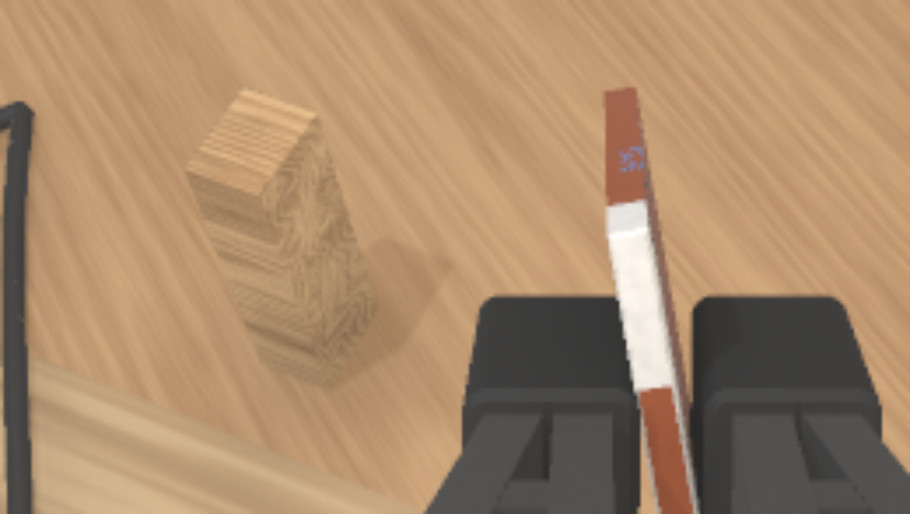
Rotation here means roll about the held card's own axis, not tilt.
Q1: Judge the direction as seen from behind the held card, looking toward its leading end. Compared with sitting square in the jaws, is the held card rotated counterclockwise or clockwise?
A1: counterclockwise
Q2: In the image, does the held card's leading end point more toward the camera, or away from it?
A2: away
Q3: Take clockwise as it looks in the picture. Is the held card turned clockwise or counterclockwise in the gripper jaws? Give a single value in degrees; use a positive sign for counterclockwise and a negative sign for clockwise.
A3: 10
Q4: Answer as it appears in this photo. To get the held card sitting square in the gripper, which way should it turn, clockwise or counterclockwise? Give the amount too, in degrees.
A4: clockwise, 10 deg
